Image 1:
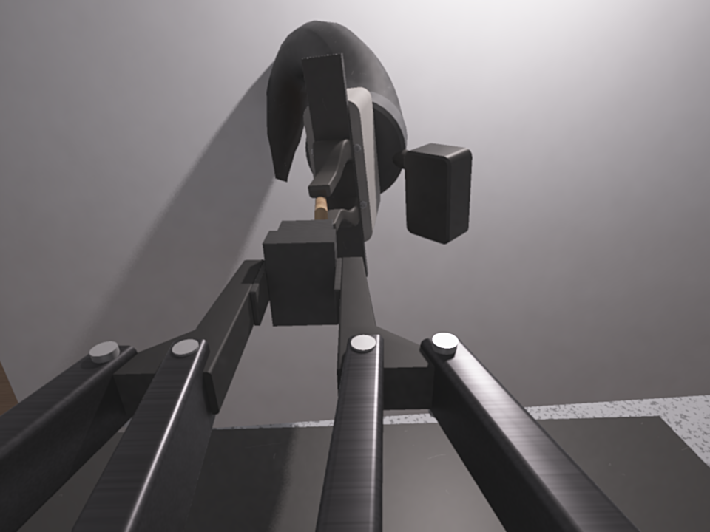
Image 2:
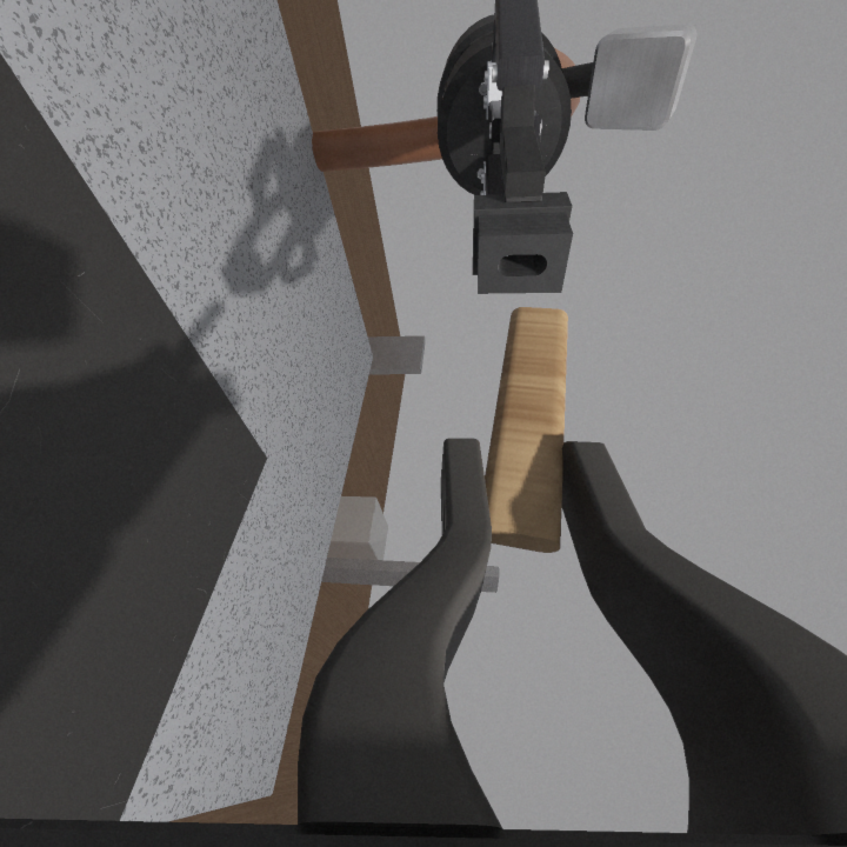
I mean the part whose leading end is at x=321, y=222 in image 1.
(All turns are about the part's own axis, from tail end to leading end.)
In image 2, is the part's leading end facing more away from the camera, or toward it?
away

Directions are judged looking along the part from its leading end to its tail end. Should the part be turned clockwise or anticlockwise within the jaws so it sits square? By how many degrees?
anticlockwise, 7 degrees
